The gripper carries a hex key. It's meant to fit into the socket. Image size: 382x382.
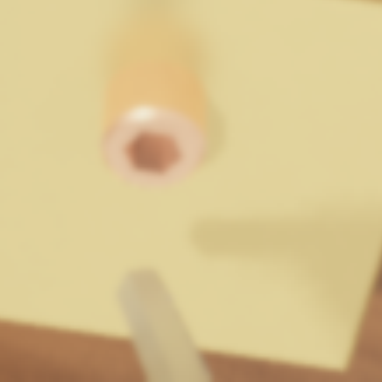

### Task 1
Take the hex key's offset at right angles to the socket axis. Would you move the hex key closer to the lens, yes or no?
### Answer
Yes

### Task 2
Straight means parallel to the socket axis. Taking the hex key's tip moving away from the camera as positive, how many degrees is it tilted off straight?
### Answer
33°

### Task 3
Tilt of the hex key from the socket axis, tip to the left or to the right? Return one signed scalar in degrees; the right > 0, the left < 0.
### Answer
-6

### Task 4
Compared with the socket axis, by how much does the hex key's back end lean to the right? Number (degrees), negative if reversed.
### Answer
+6

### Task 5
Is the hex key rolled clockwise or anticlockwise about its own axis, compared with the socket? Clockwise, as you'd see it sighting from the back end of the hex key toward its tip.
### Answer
anticlockwise

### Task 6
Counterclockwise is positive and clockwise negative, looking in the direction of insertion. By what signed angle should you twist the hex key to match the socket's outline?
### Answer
-12°

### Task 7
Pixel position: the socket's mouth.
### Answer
(153, 152)

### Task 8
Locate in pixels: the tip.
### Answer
(141, 291)

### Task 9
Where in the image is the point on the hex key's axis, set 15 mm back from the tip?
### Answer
(167, 350)

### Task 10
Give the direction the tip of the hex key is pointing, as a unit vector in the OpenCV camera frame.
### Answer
[-0.14, 0.04, 0.99]

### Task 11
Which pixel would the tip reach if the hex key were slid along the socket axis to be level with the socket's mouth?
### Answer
(145, 196)

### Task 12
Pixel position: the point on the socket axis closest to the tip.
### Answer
(149, 246)
